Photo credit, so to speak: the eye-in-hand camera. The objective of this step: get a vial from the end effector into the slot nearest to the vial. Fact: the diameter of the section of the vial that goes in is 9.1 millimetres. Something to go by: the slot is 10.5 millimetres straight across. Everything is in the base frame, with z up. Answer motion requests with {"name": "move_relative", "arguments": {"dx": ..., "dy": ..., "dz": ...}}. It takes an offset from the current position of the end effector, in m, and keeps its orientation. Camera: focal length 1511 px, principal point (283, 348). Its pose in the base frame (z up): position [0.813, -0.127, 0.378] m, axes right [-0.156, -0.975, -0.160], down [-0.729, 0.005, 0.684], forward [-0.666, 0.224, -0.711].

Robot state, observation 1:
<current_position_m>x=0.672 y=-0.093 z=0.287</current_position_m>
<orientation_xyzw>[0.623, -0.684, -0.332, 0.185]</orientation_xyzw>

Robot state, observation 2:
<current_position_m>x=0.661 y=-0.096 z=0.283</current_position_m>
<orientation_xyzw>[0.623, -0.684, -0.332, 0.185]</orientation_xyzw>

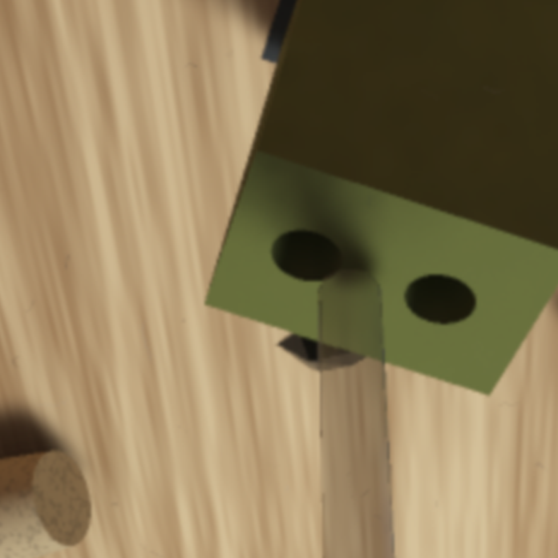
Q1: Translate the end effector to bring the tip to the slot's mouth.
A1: {"name": "move_relative", "arguments": {"dx": 0.003, "dy": 0.006, "dz": -0.003}}
